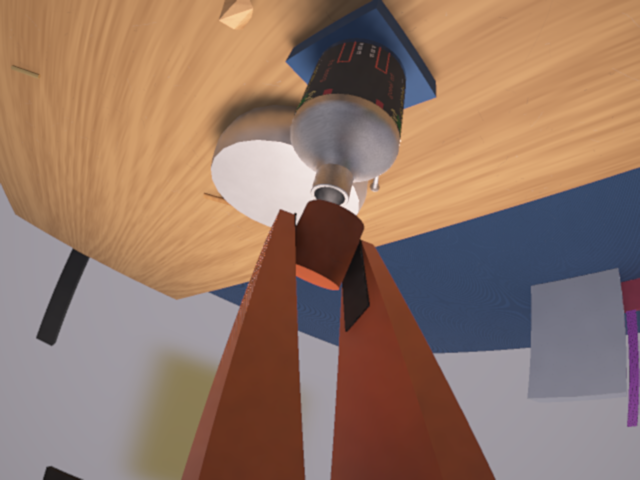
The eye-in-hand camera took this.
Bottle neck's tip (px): (329, 196)
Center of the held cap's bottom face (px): (335, 216)
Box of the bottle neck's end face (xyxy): [310, 184, 348, 207]
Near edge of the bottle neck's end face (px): (332, 185)
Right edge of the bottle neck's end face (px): (348, 201)
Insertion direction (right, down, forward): [0.22, -0.86, 0.45]
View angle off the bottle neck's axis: 56°
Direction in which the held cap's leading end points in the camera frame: [0.40, -0.87, 0.28]
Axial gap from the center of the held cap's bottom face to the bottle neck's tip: 14.0 mm
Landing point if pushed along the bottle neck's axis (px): (343, 182)

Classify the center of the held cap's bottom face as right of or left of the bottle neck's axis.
Right

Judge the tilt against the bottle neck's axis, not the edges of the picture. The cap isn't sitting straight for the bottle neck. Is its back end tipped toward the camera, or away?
Away

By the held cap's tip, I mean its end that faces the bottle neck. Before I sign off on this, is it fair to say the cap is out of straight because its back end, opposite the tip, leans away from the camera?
Yes

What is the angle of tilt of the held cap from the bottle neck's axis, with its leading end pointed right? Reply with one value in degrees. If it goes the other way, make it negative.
10

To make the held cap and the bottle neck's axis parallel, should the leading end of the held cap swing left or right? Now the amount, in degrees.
10° left

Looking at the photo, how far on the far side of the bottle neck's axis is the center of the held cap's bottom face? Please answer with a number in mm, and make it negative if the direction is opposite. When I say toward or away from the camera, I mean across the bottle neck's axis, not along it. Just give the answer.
-10.8

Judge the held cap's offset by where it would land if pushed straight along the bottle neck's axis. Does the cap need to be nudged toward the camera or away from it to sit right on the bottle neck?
Away from it

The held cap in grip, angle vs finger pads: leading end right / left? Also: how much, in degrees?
8° right
